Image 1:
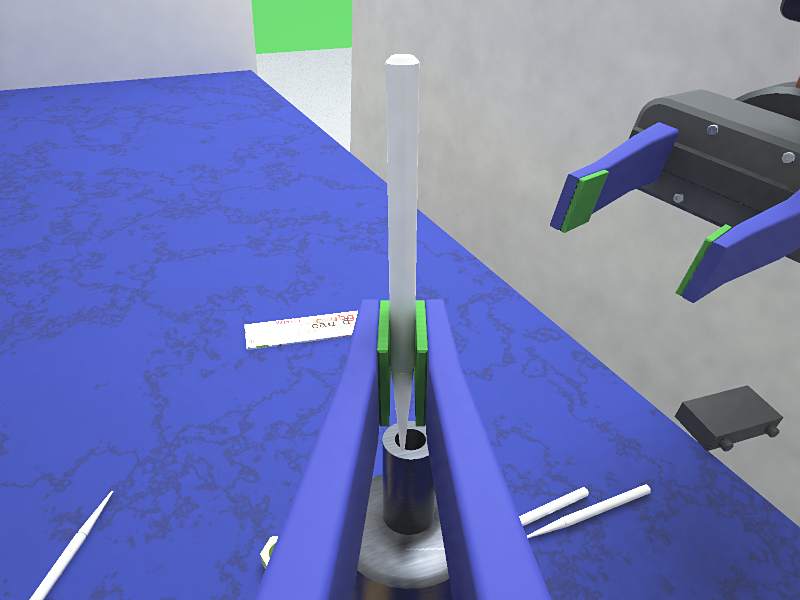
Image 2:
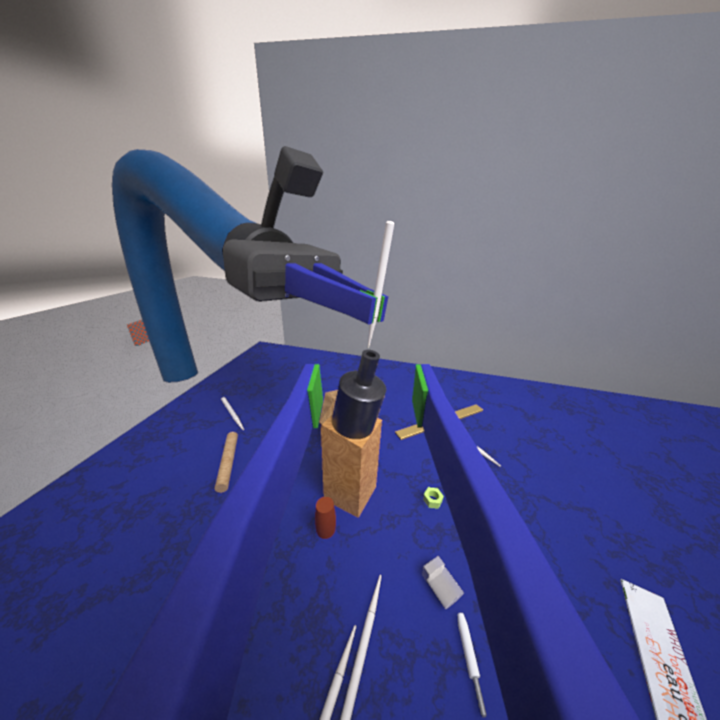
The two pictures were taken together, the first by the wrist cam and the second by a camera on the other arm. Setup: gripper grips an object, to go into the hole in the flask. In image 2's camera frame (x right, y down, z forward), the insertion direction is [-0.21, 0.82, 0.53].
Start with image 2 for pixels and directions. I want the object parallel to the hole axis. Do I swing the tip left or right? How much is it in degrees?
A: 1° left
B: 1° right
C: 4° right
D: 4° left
D
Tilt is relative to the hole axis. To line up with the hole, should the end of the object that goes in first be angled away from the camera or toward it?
away
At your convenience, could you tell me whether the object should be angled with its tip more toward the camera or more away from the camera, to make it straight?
Away
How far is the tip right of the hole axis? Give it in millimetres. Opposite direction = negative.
-3.9
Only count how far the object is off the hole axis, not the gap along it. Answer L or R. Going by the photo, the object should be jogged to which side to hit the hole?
R
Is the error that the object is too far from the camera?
Yes
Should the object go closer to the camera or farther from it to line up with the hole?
Closer
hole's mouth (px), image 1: (410, 439)
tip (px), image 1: (402, 449)
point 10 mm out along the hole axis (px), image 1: (411, 411)
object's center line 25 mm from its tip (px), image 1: (402, 379)
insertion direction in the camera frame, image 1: [-0.02, 0.89, 0.45]
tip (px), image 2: (368, 347)
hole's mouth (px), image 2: (371, 354)
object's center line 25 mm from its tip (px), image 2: (372, 321)
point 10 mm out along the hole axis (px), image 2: (373, 344)
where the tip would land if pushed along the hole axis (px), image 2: (367, 350)
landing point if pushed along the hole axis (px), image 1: (402, 455)
